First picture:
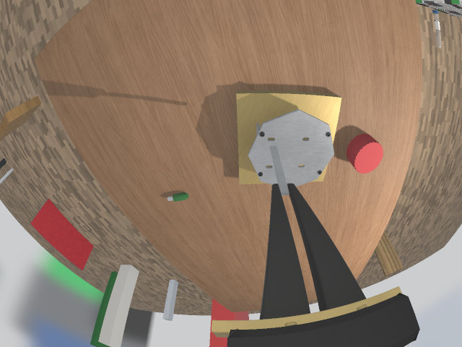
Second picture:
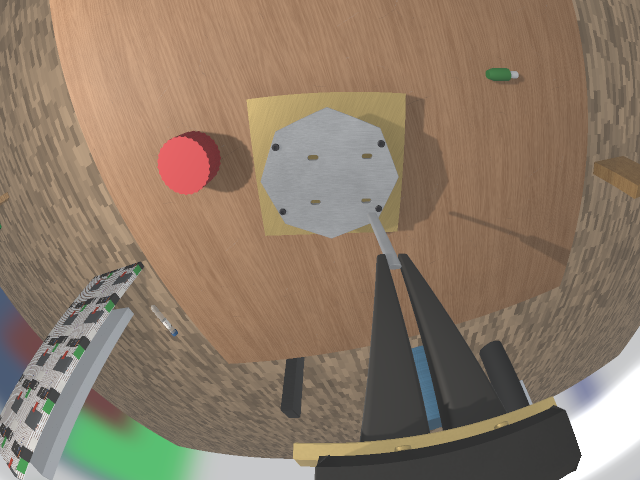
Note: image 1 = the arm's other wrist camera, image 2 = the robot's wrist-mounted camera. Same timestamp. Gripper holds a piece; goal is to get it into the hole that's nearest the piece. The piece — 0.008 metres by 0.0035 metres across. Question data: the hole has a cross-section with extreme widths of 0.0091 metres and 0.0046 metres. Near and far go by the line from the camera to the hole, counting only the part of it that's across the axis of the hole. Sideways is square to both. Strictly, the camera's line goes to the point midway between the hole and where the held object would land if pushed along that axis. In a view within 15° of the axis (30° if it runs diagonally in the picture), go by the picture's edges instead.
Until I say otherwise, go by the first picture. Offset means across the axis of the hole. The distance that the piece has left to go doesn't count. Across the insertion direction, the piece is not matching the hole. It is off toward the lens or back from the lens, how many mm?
Toward the lens, 2 mm.
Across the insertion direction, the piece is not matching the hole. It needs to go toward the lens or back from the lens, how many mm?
Back from the lens, 2 mm.
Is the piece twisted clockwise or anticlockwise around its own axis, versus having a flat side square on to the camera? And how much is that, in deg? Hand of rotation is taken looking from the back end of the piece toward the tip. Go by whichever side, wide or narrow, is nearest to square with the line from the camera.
Hard to tell from this view: somewhere between 50° clockwise and 9° clockwise. A closer look or another angle would help.
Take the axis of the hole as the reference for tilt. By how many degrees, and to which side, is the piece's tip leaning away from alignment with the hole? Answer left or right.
3 degrees, right
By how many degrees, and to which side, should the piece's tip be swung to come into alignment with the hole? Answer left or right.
3 degrees, left
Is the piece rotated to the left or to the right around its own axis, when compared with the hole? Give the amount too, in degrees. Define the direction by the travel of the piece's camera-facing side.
Unclear from this view: probably between 10° left and 19° right. A closer look or another angle would help.
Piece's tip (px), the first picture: [273, 147]
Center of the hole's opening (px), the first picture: [271, 139]
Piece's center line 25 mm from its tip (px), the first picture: [276, 159]
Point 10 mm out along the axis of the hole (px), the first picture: [272, 143]
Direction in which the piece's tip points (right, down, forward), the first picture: [0.05, -0.62, 0.78]
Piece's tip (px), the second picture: [371, 214]
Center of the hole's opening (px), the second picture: [366, 200]
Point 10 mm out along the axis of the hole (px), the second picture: [368, 205]
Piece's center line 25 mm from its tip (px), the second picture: [378, 228]
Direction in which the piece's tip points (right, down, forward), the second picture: [-0.02, -0.49, 0.87]
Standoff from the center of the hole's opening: 23 mm
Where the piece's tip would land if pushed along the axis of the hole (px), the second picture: [367, 203]
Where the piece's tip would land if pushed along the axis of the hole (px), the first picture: [270, 137]
